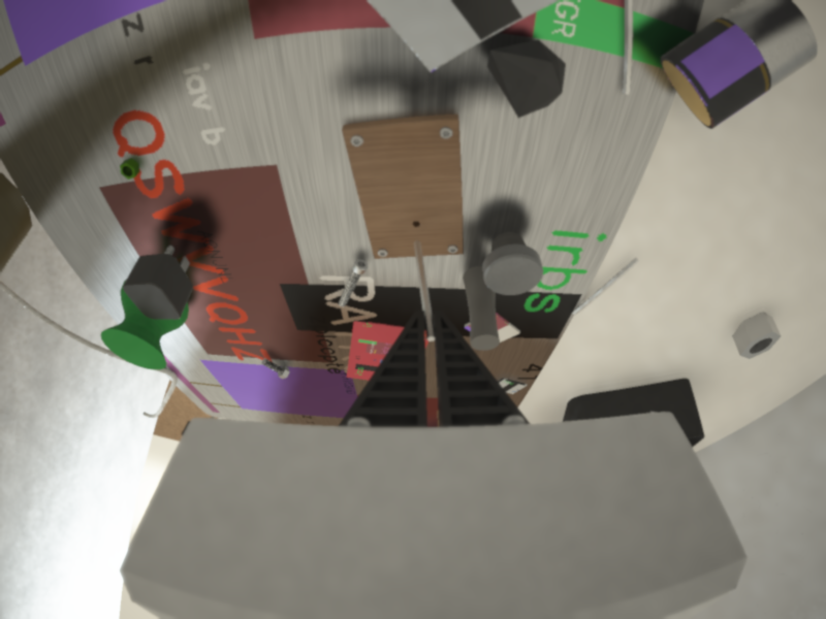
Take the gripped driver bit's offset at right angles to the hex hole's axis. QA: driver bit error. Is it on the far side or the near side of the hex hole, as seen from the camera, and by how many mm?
Far side, 4.6 mm
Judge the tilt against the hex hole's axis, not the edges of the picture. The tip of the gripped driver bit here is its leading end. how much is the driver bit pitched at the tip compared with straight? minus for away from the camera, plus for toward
-6.8°
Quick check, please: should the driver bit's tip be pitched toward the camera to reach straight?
Yes
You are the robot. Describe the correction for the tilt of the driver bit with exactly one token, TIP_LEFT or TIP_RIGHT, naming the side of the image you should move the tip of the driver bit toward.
TIP_RIGHT
